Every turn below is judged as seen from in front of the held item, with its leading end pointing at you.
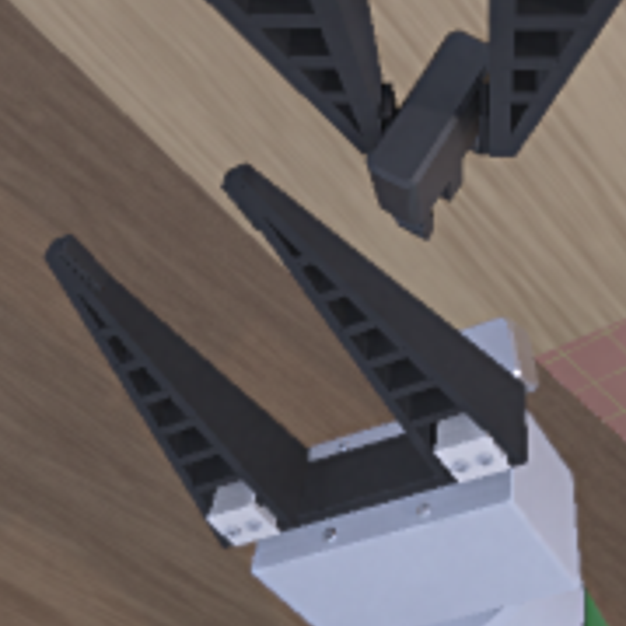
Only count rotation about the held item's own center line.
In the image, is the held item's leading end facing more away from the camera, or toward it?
Away
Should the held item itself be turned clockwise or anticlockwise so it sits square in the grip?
Clockwise
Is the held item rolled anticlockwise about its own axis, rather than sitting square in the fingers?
Yes
